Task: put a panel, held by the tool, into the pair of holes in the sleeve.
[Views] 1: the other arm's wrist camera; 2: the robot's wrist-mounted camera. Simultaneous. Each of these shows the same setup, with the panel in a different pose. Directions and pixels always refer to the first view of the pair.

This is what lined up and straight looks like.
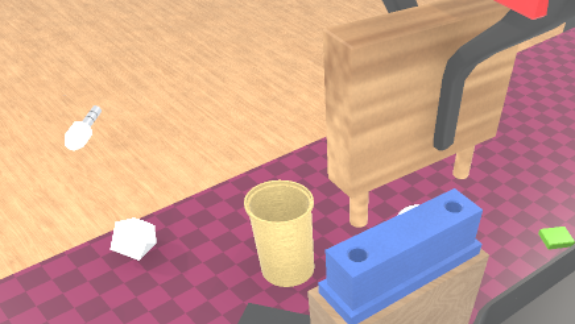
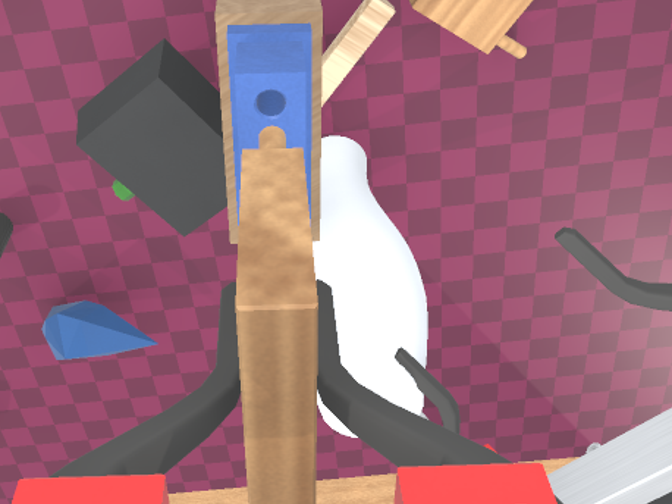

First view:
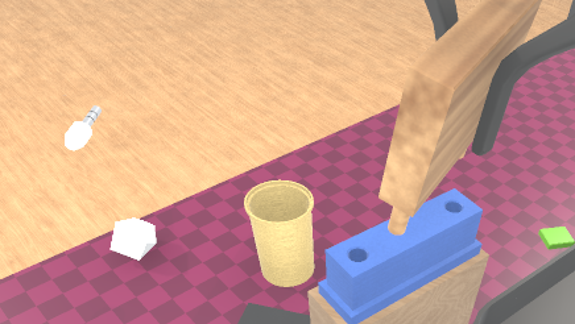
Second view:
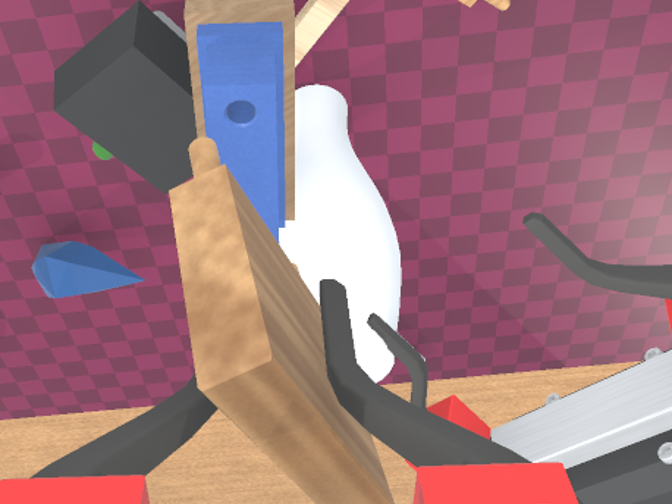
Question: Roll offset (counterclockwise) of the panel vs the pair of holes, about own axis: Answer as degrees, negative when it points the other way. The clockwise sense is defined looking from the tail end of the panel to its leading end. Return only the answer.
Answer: 22.1
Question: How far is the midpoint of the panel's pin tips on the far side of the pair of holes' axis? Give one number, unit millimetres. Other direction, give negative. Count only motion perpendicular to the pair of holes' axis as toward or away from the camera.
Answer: 3.5
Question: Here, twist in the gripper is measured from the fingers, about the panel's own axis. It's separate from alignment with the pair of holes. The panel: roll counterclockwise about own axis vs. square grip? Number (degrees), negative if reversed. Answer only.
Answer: 22.1
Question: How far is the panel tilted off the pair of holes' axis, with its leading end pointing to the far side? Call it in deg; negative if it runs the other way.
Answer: 7.1
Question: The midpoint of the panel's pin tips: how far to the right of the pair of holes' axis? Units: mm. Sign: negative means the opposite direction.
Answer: 4.3

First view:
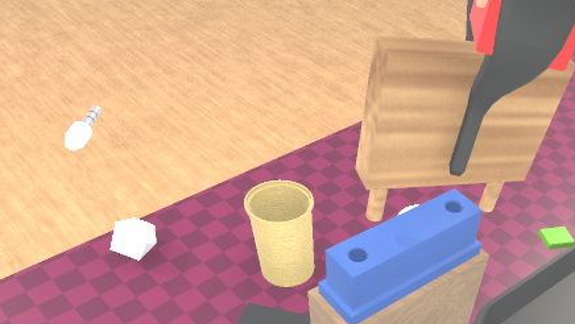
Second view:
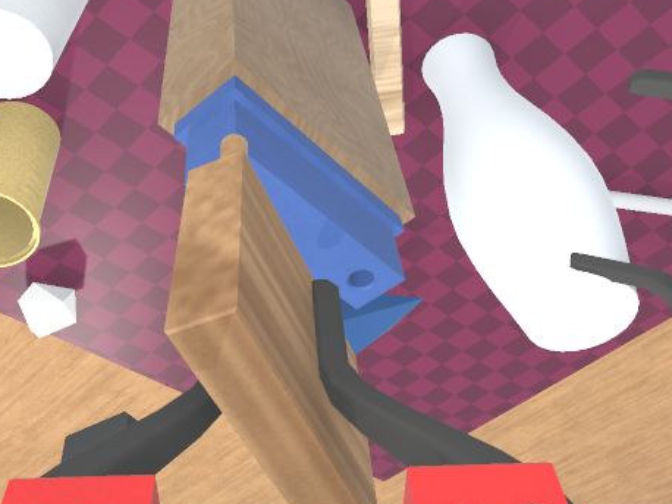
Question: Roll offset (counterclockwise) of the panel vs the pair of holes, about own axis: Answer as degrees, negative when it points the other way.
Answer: -19.0
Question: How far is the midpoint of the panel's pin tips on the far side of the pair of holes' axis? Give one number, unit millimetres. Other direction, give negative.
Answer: 5.8
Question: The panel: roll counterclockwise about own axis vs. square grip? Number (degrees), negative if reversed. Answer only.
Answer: 22.4
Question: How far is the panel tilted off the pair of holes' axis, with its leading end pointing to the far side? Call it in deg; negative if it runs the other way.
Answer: -2.8
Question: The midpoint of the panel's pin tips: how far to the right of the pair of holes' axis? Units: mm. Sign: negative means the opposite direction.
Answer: 6.6
